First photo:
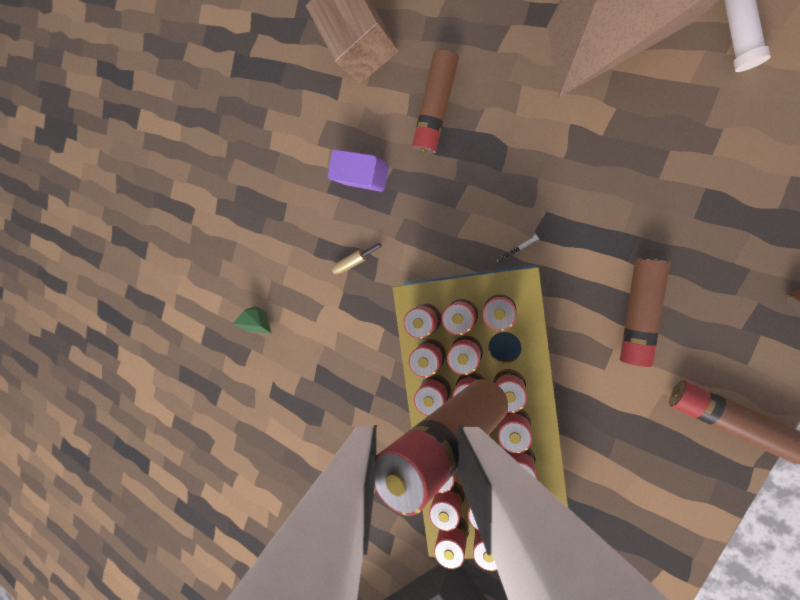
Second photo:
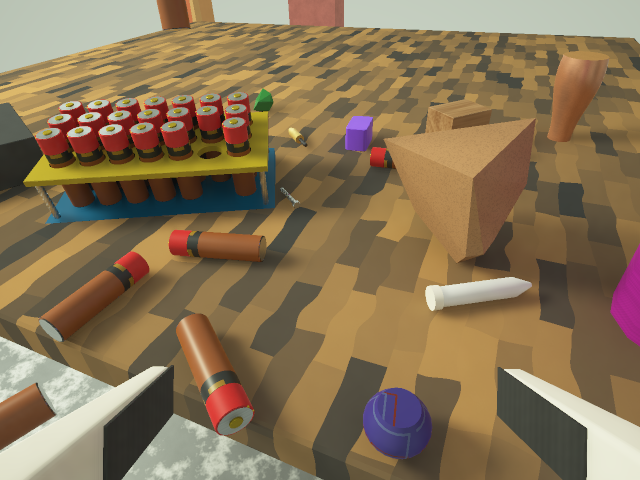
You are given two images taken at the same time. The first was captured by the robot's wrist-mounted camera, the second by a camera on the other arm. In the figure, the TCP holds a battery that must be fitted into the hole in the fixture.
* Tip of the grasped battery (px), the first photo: (486, 400)
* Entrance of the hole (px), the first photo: (504, 347)
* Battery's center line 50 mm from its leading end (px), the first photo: (424, 457)
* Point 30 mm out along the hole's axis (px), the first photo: (504, 357)
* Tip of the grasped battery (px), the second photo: (176, 29)
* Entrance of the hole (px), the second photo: (210, 152)
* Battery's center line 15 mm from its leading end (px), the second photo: (171, 4)
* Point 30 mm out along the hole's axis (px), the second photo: (201, 117)
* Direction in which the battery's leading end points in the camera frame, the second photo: [0.08, 0.91, 0.42]
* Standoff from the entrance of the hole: 90 mm
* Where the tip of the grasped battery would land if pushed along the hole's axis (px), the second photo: (205, 147)
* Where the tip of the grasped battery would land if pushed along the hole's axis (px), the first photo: (492, 356)

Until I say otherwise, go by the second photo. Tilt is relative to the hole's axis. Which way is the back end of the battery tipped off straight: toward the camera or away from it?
The back end is tipped away from the camera.

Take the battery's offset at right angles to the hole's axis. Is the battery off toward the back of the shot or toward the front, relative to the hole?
Toward the back

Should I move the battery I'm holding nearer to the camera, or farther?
I should move it nearer.
